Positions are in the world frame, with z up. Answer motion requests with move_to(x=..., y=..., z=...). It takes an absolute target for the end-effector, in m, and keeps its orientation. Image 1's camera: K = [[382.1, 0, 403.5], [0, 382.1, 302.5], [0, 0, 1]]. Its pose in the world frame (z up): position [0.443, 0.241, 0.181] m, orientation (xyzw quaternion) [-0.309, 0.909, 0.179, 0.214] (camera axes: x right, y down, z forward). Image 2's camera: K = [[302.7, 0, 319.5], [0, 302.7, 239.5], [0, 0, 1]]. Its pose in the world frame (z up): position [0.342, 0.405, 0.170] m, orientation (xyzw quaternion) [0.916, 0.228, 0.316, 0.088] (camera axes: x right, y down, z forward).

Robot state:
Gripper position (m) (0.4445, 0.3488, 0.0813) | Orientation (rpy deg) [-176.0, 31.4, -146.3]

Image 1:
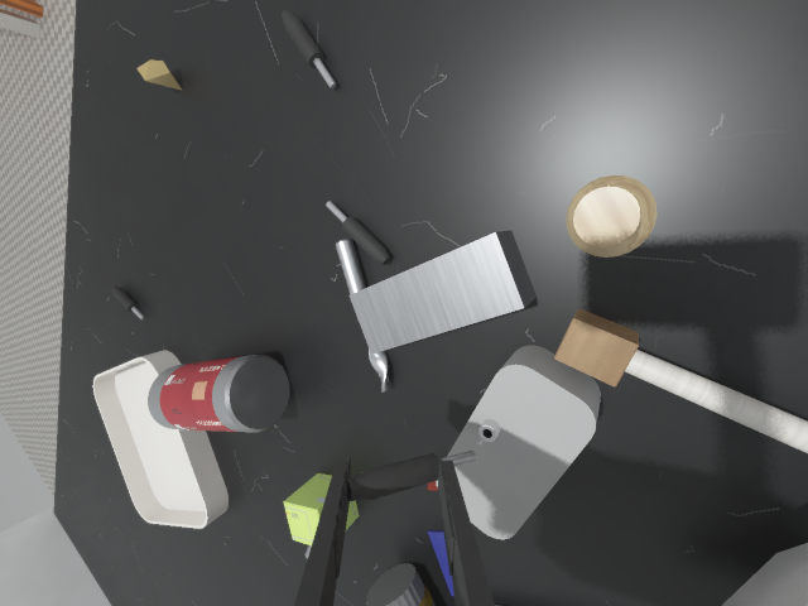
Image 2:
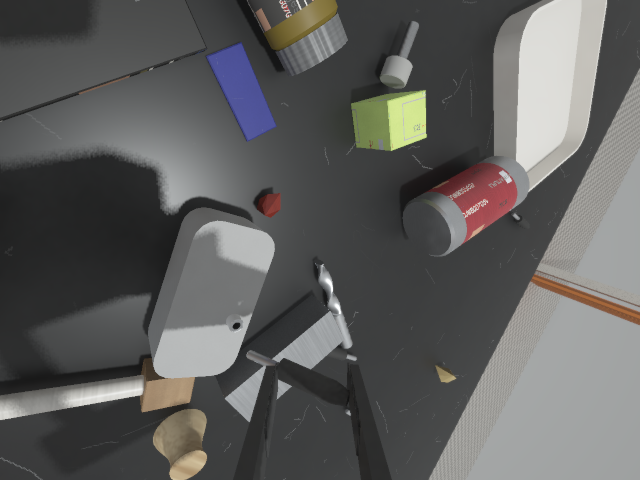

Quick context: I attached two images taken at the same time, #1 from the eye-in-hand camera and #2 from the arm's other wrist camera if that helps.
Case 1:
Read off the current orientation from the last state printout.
[-176.0, 31.4, -146.3]
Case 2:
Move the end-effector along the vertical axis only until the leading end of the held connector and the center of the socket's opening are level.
move_to(x=0.4445, y=0.3488, z=0.0606)
